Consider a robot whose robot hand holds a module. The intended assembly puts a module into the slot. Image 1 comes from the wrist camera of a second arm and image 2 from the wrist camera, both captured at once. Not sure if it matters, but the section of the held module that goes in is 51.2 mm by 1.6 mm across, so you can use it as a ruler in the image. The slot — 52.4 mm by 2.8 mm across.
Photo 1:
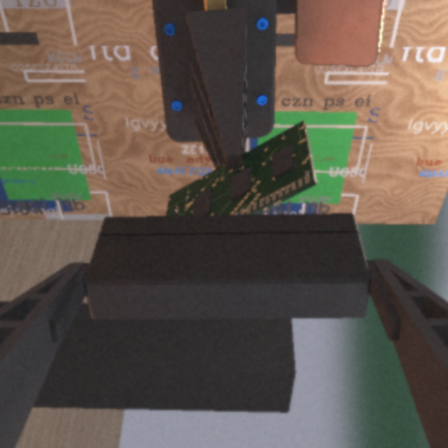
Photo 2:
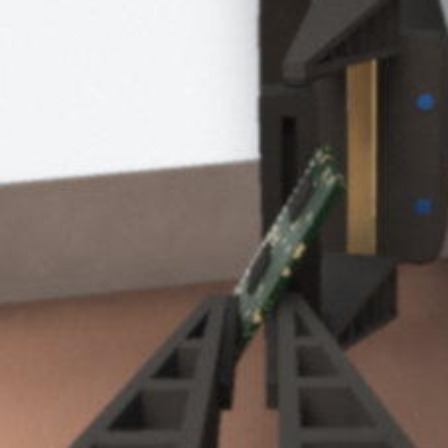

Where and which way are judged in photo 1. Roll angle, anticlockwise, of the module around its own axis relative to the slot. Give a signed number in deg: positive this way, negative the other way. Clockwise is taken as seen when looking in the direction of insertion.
-31.2
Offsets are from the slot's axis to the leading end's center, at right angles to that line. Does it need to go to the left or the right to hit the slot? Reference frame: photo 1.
left
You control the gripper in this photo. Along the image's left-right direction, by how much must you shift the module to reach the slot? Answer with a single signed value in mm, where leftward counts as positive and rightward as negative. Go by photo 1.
+1.1 mm
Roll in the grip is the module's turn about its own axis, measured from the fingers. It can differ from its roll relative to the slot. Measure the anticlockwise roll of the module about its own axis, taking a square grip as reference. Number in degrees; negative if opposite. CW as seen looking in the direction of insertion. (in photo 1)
-31.2
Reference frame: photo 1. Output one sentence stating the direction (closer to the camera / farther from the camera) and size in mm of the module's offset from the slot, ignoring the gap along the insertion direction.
The module is 6.4 mm farther from the camera.
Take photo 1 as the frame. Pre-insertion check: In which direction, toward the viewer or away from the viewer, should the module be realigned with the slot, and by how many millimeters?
Toward the viewer, 6.4 mm
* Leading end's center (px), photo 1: (232, 224)
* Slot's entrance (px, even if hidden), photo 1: (228, 234)
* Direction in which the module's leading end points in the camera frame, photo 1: [-0.03, 0.61, -0.79]
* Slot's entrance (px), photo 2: (291, 245)
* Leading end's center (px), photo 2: (257, 260)
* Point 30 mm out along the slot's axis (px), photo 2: (293, 295)
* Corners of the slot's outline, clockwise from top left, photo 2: (281, 118), (295, 117), (300, 362), (287, 362)
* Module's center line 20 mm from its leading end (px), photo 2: (255, 296)
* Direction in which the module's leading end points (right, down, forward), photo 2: [0.04, -0.24, 0.97]
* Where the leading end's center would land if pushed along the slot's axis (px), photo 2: (259, 241)
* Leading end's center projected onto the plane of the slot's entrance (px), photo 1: (232, 253)
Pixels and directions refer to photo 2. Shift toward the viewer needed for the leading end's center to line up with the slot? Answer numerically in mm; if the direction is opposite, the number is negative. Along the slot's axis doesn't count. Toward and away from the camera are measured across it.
-0.6
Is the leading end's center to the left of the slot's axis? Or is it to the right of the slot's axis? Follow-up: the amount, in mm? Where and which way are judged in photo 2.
6.5 mm left
